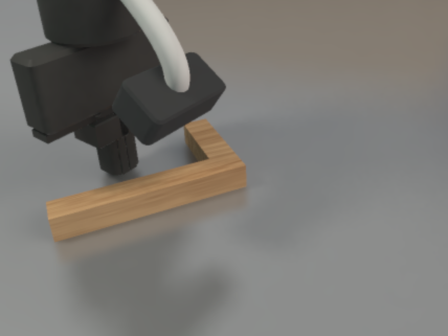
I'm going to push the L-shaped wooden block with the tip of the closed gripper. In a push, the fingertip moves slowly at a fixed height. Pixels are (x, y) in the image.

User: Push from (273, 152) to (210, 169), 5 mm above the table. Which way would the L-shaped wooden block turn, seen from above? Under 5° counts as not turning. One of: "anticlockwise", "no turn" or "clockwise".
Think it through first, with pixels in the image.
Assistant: In the image, it goes mostly left.
The center of mass is at (171, 177).
The push's line passes through the center of mass.
Pushing left, through the center of mass, slides it with almost no turn.
Answer: no turn
